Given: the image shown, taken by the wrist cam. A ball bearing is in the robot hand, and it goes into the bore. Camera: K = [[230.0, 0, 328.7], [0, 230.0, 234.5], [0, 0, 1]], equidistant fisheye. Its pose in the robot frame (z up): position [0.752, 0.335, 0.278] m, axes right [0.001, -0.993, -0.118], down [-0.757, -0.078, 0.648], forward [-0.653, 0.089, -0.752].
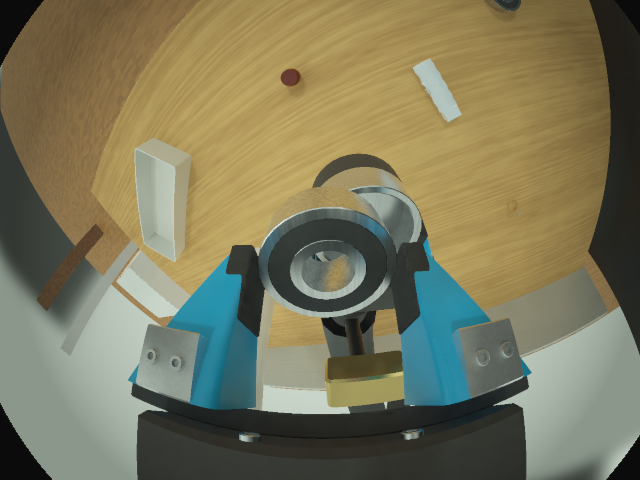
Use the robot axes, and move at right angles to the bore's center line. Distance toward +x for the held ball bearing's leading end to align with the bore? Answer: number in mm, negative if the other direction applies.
-9.9

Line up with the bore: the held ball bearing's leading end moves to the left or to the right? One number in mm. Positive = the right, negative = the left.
18.1

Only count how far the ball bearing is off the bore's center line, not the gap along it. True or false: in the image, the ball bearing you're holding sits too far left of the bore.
True

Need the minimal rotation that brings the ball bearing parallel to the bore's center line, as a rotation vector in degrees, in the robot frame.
[-1, -10, -2]

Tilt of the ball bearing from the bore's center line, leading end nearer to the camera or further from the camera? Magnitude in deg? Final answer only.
Further, 9.8°

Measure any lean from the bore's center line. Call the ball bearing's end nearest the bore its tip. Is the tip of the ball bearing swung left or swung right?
It's swung left.

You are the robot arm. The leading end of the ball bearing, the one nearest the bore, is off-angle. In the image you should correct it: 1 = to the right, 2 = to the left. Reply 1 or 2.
1

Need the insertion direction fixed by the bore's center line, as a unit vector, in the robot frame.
[0.00, 0.16, -0.99]

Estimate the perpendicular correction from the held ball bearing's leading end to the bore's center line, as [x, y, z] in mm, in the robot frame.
[-9.9, -19.8, -3.2]

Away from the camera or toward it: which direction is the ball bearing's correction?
Away from the camera.

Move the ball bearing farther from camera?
Yes
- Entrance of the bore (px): [367, 236]
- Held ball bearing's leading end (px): [325, 243]
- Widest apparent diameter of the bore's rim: 98 px
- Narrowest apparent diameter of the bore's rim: 73 px
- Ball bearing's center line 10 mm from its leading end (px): [327, 258]
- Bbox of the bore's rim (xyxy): [317, 194, 414, 269]
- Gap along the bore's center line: 14.4 mm
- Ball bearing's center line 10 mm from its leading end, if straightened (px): [326, 262]
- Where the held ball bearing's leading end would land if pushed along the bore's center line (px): [324, 220]
